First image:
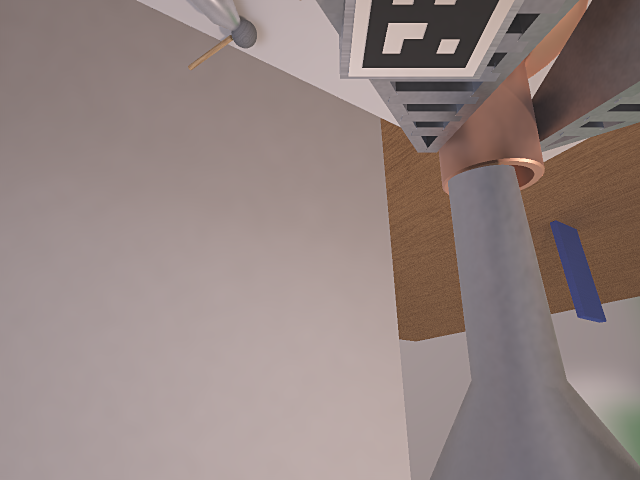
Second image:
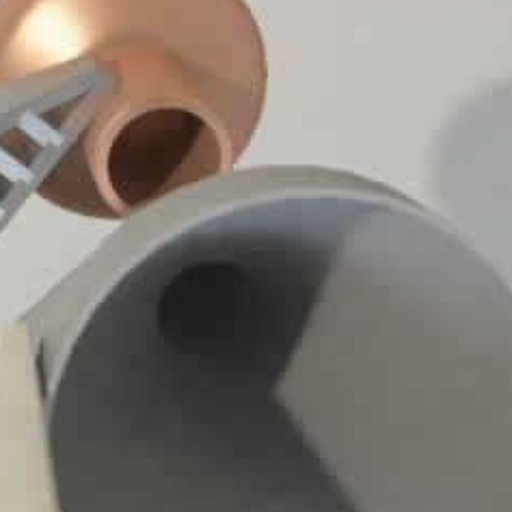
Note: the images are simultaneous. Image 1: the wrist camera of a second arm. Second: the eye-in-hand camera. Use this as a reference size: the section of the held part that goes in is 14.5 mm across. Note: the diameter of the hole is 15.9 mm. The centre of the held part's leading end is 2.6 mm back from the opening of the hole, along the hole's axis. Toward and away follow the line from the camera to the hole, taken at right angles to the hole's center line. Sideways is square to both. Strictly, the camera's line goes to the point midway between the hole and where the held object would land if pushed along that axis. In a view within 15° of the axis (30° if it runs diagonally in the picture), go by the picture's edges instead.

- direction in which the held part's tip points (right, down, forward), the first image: [-0.10, -0.98, 0.17]
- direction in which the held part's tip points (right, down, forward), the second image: [0.00, -0.26, 0.96]
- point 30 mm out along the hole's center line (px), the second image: (207, 245)
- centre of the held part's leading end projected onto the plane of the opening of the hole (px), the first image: (478, 164)
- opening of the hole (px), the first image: (491, 182)

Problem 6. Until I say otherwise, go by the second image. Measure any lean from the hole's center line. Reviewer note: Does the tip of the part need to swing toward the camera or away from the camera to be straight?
The tip needs to swing 8° toward the camera.

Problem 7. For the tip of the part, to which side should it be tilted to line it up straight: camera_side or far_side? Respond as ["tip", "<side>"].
["tip", "camera_side"]

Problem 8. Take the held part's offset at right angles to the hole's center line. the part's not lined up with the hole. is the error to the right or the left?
to the left

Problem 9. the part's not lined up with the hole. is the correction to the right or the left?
to the right
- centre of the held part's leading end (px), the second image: (159, 237)
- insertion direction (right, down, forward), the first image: [0.00, -0.96, 0.27]
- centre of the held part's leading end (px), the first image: (480, 176)
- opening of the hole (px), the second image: (164, 162)

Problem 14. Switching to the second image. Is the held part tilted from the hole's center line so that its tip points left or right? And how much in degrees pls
left, 3°

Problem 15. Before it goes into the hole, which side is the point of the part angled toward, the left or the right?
It's angled toward the left.
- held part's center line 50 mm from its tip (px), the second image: (238, 353)
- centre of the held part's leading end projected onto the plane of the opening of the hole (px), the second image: (156, 231)
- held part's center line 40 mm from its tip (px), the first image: (520, 402)
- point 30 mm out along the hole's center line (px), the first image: (511, 329)

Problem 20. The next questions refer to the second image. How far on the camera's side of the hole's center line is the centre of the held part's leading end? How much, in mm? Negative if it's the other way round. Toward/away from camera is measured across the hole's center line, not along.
-8.9
